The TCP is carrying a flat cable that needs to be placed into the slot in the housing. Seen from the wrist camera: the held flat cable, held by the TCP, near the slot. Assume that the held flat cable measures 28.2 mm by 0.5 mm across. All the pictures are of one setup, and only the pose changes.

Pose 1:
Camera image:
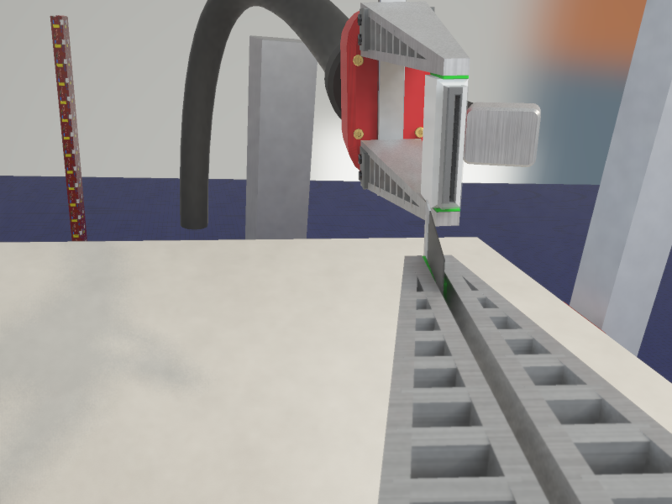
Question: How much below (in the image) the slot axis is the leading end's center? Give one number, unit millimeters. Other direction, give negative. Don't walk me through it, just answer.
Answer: 26.4
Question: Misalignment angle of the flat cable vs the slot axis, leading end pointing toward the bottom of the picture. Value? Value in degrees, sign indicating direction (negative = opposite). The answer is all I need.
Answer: -1
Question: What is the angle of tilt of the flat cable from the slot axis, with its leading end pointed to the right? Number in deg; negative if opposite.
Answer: 7
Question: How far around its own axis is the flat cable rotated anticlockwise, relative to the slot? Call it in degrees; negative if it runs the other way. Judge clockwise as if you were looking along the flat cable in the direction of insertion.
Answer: 0
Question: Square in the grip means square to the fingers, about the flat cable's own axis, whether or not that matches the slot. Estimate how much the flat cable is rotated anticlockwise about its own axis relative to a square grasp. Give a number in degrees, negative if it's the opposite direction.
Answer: 0
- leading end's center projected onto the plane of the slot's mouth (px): [421, 242]
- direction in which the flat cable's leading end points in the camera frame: [0.06, -0.38, 0.92]
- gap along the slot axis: 4.1 mm

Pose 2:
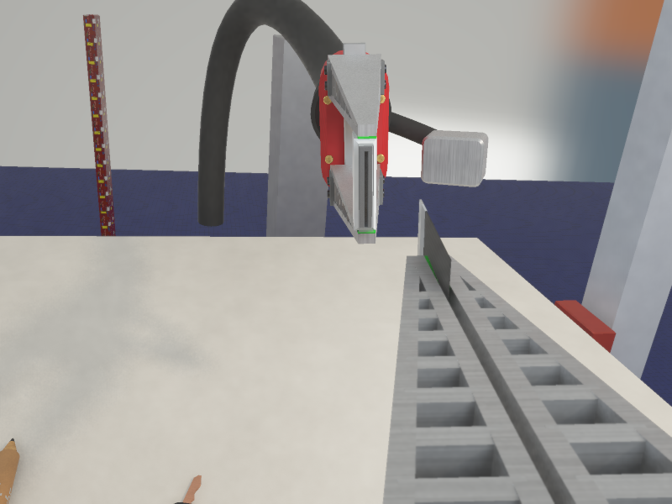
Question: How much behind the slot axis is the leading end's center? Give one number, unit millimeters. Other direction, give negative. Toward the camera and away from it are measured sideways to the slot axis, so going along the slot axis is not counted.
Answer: 3.7
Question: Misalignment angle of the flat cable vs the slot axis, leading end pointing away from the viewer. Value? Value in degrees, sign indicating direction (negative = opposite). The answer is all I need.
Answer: 0
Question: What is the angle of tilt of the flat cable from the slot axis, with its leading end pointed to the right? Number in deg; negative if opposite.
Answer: 0
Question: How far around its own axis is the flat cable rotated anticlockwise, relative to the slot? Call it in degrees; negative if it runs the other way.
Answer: 0
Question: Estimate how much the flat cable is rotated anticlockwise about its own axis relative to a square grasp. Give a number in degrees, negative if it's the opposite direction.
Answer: 0
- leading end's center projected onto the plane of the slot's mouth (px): [396, 191]
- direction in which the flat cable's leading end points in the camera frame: [-0.01, -0.38, 0.93]
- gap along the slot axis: 56.4 mm

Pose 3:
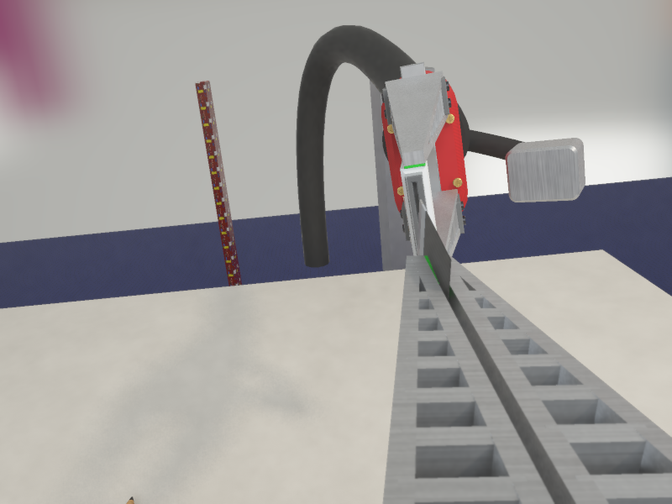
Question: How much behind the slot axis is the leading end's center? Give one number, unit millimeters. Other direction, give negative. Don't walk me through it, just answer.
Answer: -2.0
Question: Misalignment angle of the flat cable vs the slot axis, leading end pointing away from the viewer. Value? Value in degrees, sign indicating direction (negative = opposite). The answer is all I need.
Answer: -2
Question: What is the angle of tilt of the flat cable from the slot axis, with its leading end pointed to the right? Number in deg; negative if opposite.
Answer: -9
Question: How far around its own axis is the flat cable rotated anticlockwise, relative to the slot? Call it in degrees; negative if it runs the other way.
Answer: -10
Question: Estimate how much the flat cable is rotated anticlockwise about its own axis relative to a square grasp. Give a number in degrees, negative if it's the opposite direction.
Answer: 0
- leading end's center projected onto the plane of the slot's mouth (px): [419, 219]
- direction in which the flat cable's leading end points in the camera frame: [-0.01, -0.38, 0.93]
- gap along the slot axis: 27.6 mm

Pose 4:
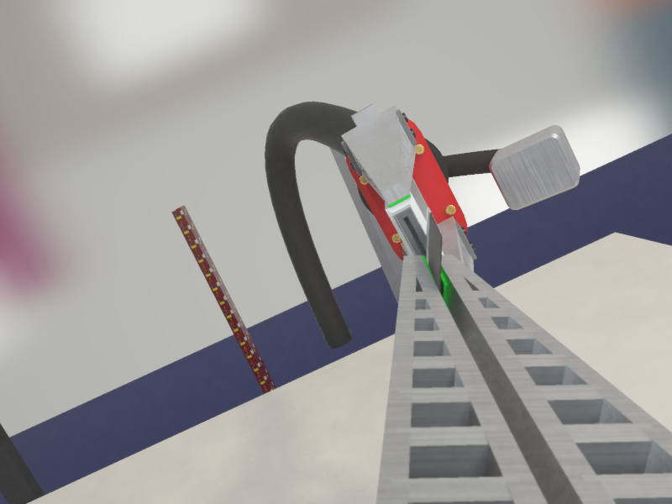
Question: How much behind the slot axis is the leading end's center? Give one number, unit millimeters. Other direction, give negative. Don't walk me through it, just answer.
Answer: -2.0
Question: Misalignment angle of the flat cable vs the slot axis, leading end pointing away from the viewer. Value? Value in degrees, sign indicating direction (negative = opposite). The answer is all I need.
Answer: 2
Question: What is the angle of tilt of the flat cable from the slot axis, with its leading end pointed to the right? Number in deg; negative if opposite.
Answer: 1
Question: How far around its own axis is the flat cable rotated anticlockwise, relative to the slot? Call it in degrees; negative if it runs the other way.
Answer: -29
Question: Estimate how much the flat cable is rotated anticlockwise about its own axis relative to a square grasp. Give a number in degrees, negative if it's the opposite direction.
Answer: 0
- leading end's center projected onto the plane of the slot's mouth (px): [426, 256]
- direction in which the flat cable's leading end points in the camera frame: [0.09, -0.22, 0.97]
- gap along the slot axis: 0.5 mm

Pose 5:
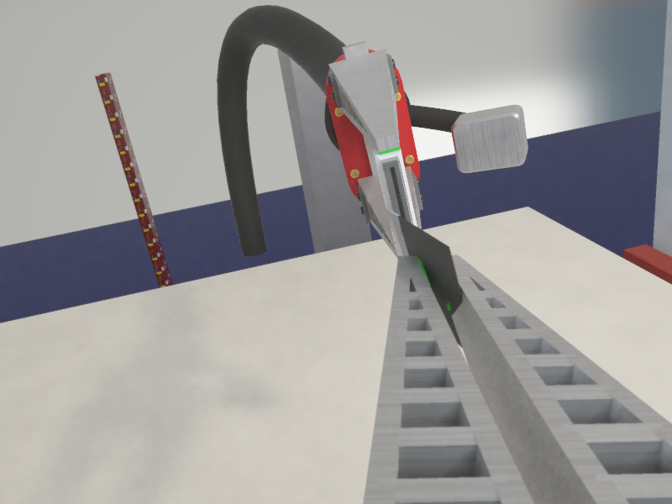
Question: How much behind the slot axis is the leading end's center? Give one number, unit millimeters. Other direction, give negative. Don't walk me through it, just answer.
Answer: 2.5
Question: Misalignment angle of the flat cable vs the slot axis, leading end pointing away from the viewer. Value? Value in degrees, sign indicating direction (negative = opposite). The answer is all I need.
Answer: 2
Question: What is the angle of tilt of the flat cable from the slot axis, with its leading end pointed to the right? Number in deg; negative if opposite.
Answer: -14
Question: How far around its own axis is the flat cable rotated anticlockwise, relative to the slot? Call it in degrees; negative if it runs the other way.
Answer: 2
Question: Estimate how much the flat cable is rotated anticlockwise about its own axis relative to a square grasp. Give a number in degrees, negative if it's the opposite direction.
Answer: 17
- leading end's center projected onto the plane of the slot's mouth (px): [390, 222]
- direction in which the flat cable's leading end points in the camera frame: [-0.22, -0.26, 0.94]
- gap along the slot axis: 27.6 mm
